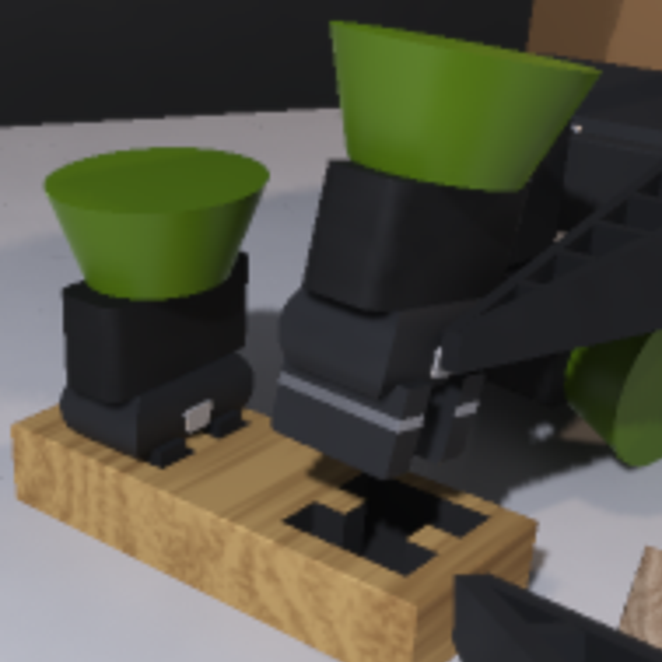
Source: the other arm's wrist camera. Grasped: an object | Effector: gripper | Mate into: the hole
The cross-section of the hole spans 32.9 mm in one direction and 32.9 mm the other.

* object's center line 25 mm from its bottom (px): (395, 326)
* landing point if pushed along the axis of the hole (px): (357, 533)
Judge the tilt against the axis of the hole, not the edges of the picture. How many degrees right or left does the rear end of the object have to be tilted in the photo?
8° left.
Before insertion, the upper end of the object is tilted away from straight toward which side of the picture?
Right
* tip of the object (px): (365, 444)
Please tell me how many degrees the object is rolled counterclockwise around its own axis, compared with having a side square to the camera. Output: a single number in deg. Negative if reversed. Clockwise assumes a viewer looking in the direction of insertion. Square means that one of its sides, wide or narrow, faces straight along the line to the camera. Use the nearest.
-30
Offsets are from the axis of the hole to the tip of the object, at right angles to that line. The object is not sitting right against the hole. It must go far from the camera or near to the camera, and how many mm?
Far from the camera, by 7.1 mm.
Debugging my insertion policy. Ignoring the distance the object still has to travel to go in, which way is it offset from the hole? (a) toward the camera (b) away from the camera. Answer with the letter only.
a
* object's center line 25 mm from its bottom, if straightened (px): (376, 329)
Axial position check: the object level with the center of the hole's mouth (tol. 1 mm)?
no
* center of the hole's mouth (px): (386, 519)
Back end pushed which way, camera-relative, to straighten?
Toward the camera.
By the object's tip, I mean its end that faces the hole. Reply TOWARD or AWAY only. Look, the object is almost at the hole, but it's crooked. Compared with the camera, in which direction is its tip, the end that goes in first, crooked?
TOWARD
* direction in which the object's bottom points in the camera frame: [-0.16, 0.88, 0.46]
